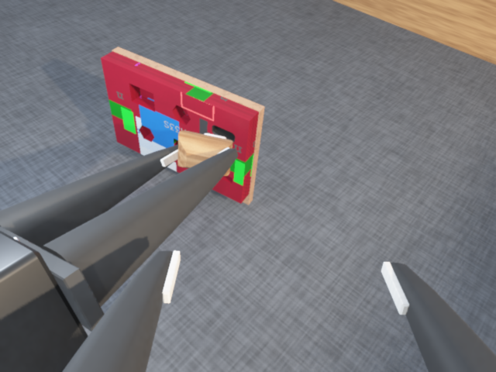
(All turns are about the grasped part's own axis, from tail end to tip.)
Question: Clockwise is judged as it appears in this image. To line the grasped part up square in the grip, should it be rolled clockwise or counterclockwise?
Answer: Counterclockwise
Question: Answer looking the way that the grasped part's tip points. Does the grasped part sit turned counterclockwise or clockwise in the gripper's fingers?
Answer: Clockwise
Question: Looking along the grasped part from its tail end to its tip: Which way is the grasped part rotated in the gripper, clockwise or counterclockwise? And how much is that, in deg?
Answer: Clockwise, 22 deg
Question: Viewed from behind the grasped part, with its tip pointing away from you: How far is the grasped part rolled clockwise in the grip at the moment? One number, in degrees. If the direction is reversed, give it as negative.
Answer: 22
